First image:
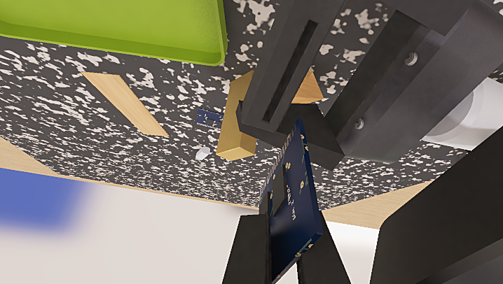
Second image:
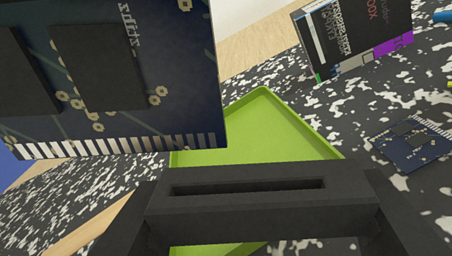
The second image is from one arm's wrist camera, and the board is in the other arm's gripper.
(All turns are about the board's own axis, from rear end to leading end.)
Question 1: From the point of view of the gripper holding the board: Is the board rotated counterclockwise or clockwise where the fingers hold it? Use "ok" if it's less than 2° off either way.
Clockwise
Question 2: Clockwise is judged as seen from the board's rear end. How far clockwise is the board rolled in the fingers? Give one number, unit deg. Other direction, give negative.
24
